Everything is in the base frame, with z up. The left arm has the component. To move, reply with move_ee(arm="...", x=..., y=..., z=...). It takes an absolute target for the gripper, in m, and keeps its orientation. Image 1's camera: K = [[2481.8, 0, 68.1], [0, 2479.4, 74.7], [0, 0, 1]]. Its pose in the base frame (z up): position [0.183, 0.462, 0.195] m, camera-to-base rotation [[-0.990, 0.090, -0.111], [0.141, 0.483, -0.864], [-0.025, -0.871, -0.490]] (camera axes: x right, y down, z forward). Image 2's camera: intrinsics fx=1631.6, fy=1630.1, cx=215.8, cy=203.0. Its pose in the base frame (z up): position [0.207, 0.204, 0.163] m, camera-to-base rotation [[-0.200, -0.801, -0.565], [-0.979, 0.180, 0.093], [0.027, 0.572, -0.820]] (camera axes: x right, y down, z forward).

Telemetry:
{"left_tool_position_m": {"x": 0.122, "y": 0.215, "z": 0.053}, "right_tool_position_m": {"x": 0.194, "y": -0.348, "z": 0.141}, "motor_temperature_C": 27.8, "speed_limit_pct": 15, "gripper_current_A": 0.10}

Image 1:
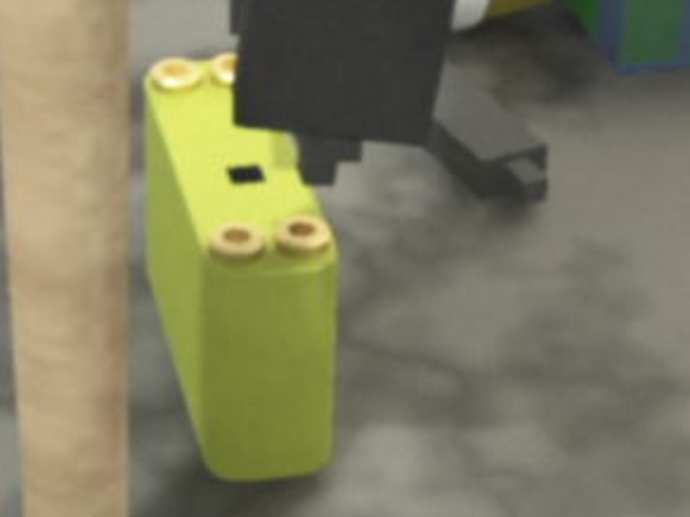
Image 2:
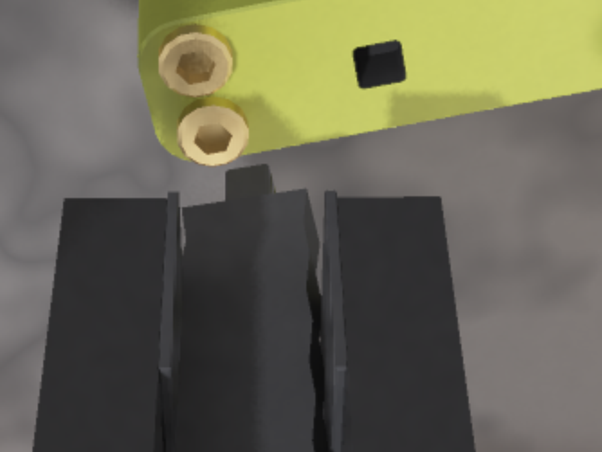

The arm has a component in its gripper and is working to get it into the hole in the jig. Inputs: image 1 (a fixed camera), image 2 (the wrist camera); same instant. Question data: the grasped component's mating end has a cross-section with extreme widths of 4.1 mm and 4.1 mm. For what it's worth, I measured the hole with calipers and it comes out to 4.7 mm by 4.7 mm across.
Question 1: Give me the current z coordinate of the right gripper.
0.141 m
